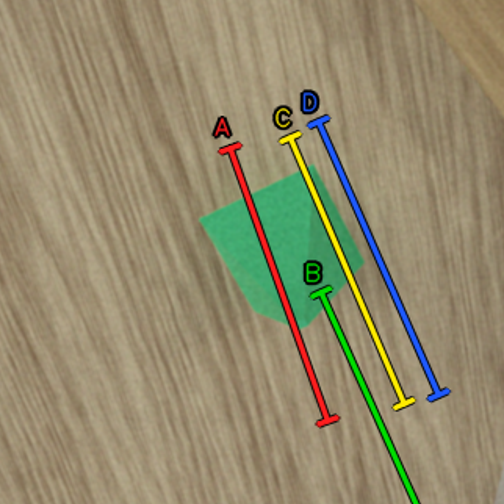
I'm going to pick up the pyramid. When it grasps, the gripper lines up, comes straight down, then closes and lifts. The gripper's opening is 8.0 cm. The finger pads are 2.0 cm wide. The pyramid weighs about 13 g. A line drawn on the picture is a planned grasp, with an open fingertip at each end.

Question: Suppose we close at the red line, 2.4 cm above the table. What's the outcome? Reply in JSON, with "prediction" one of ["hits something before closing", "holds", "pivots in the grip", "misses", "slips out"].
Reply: {"prediction": "holds"}
